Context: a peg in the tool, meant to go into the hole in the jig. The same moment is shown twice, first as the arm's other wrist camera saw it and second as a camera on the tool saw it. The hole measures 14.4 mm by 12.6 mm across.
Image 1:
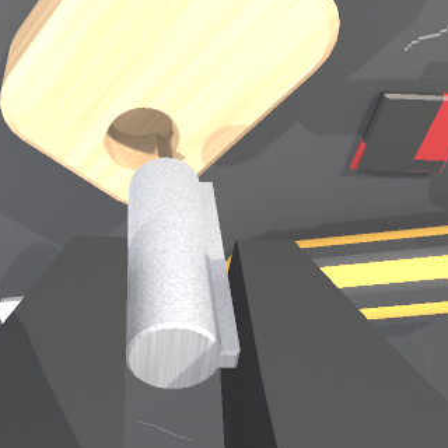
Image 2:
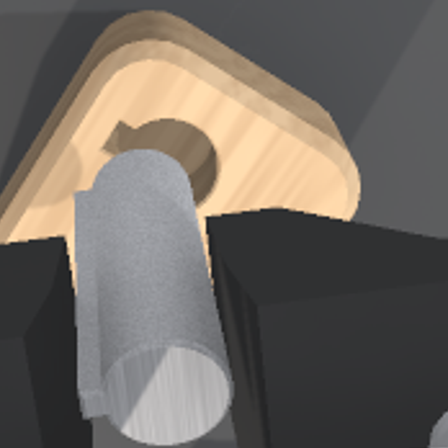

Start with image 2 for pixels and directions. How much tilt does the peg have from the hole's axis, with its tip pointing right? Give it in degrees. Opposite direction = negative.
-3

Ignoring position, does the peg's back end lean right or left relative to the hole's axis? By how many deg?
right, 3 degrees

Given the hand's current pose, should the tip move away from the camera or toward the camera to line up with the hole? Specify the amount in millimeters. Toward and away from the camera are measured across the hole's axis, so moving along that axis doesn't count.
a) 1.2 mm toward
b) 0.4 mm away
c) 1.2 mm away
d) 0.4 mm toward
c

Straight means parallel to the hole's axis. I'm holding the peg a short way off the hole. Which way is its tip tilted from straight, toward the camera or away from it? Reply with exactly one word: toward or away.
toward

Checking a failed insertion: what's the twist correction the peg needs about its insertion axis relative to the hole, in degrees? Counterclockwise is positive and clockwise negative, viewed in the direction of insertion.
-39°

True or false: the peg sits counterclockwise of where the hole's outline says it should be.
True.
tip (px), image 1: x=164, y=187
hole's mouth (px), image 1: x=142, y=142
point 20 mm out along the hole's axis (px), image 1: x=148, y=219
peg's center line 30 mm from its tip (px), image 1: x=171, y=315
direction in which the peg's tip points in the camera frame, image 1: [0.05, -0.68, 0.73]
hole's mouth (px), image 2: x=167, y=168
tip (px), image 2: x=141, y=192
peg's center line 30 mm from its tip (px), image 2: x=161, y=345
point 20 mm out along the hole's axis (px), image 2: x=171, y=234
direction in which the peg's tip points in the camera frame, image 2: [-0.05, -0.51, 0.86]
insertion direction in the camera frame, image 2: [0.01, -0.42, 0.91]
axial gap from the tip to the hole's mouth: 10.6 mm
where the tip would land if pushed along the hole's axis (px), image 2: x=140, y=160
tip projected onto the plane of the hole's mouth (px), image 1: x=159, y=149
